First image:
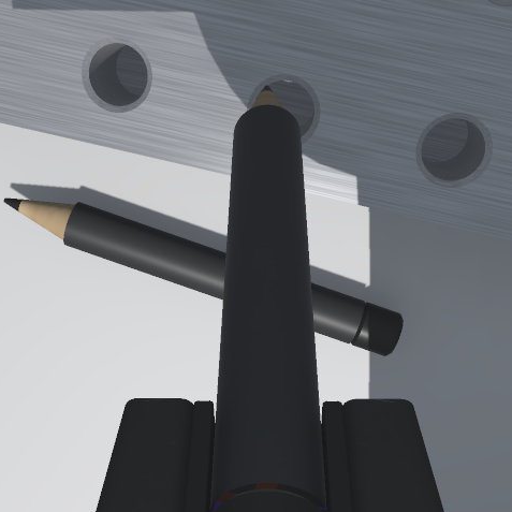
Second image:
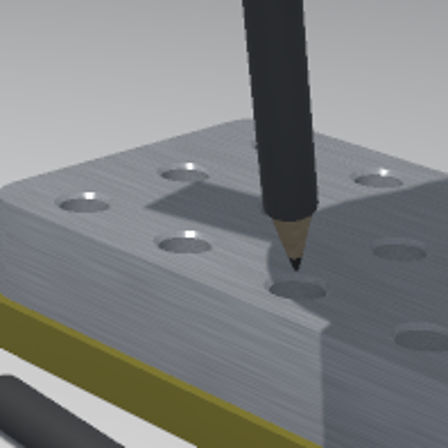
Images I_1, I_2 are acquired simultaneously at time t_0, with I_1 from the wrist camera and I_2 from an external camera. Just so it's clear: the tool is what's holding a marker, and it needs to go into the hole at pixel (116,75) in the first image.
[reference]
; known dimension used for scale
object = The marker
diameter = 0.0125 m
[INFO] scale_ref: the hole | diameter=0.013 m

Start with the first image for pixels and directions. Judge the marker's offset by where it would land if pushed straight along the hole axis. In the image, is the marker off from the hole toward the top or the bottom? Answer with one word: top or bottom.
bottom
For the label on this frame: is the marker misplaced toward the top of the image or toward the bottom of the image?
Bottom
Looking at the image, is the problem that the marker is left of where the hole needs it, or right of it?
It's right of it.
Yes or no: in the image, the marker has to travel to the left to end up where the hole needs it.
Yes
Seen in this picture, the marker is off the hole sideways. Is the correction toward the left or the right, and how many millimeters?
Toward the left, 32 mm
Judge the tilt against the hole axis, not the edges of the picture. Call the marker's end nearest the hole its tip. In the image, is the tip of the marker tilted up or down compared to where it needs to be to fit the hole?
up
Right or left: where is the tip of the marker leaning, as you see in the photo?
left
